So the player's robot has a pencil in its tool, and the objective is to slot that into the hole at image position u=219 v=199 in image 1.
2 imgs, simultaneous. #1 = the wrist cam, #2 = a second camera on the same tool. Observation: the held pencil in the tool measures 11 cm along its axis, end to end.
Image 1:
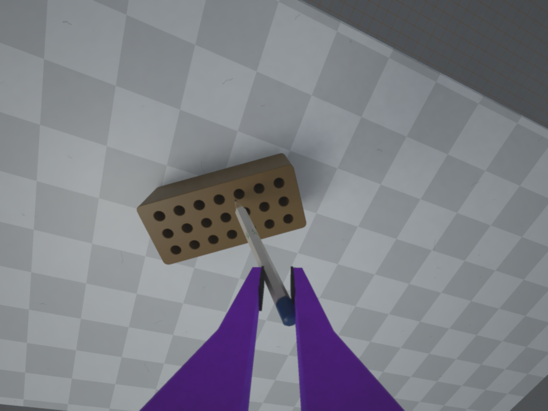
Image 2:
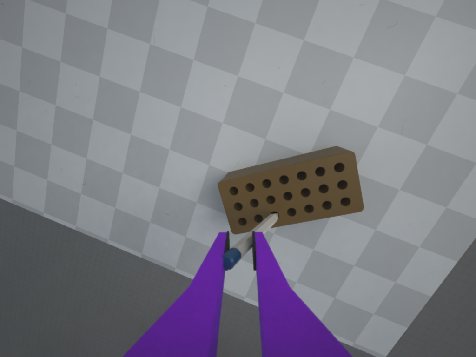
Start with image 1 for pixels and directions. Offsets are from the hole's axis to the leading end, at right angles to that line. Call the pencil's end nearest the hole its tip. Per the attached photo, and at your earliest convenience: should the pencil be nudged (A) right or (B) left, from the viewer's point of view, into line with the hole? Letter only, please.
B

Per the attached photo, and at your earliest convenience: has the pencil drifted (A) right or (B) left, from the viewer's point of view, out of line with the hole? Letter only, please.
A

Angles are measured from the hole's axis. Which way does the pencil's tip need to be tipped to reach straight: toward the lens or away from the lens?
Away from the lens, by 5°.

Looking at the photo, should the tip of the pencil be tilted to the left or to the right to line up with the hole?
To the right.

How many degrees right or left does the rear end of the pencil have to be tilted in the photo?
16° left.

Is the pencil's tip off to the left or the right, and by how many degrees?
The left, 16°

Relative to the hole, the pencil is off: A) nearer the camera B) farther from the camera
A

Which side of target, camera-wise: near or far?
Near.
